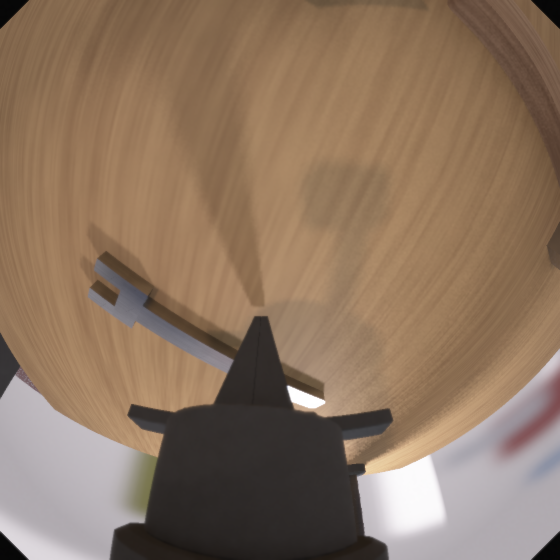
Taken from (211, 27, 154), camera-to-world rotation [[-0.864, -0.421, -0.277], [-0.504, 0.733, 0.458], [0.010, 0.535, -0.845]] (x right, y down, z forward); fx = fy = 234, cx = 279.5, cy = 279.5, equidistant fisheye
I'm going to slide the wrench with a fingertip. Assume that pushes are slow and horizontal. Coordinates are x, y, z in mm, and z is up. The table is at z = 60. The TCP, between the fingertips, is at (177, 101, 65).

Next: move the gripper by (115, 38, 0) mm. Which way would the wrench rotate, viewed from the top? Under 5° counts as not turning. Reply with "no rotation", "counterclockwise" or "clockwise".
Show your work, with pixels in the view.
The push goes from (261, 320) to (72, 279).
In the view, it goes mostly left.
The center of mass is at (209, 349).
The push's line passes above the center of mass.
Pushing left, above the center of mass, turns it counterclockwise.
Answer: counterclockwise
